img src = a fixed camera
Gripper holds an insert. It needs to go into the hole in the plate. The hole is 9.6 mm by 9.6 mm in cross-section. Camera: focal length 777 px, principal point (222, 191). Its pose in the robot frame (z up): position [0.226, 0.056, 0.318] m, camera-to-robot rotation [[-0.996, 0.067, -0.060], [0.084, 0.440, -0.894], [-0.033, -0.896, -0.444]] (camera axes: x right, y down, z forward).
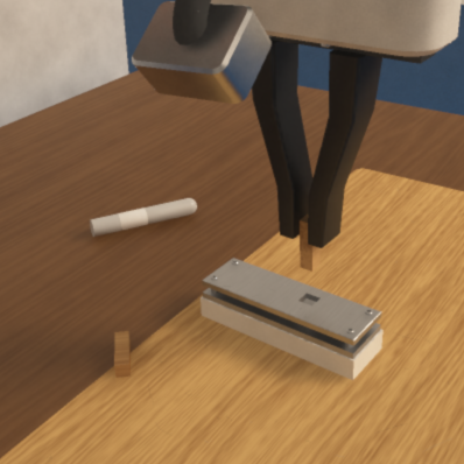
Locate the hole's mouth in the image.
(309, 299)

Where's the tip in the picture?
(310, 265)

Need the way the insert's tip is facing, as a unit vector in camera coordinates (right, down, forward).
[0.06, 0.88, 0.48]

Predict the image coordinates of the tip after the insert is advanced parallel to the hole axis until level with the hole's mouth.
(309, 298)

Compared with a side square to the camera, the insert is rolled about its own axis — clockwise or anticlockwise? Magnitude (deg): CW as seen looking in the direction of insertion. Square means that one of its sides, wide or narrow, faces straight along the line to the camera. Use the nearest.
Hard to tell from this view: probably between 57.0° clockwise and 23.0° clockwise. I'd look again from closer, or from another side.

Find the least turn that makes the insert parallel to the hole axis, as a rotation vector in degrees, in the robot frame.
[2, -2, 0]

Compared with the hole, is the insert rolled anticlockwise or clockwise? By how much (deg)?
Can't tell exactly from this view: somewhere between 8.0° clockwise and 26.0° anticlockwise. A closer look or another angle would help.

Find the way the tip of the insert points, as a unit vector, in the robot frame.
[-0.03, -0.04, -1.00]

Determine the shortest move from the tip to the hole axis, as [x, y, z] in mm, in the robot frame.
[0.2, 0.9, 0.0]

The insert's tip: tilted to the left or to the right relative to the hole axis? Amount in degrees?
right, 1.1°
